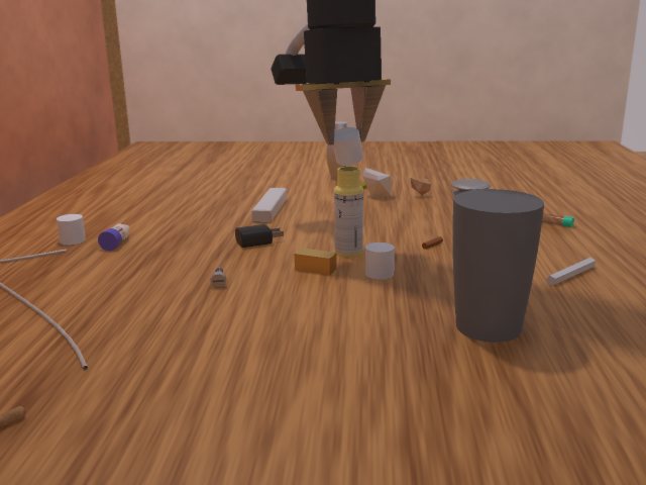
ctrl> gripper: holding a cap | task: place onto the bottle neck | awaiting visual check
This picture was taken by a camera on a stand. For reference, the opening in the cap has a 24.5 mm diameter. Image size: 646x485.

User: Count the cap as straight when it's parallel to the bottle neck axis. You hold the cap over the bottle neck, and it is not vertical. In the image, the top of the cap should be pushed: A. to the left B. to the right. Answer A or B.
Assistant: B

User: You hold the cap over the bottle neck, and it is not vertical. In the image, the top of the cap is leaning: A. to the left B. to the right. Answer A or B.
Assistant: A

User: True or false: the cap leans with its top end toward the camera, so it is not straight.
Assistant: True

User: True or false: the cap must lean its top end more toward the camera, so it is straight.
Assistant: False

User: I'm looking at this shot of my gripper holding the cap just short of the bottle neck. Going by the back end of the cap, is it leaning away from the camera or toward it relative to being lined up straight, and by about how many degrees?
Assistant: Toward the camera, 17.3°
